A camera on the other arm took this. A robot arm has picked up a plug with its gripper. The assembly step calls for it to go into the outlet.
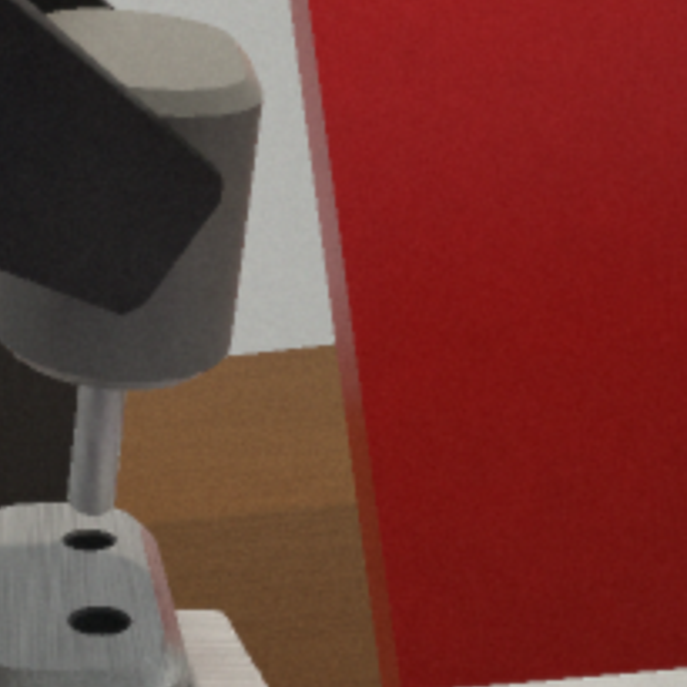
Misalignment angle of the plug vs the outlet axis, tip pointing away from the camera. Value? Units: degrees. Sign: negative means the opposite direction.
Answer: +13
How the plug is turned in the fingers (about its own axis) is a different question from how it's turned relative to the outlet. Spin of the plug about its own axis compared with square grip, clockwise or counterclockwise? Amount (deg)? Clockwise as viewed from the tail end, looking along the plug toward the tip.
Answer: Clockwise, 4°
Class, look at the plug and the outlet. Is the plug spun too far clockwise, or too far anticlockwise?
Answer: clockwise
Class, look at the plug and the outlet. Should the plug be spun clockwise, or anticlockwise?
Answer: anticlockwise
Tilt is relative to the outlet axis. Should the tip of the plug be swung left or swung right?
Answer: It should be swung right.
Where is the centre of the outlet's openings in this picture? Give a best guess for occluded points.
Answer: [93, 576]
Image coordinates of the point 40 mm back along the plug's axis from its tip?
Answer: [134, 67]
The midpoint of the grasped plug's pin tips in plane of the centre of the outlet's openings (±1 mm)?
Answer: No
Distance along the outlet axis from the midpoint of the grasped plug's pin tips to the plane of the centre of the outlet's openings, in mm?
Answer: 12.5 mm
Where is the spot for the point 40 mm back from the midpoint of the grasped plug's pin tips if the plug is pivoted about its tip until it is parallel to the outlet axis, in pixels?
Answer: [93, 54]
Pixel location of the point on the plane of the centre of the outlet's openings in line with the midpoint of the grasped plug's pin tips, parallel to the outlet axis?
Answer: [94, 574]
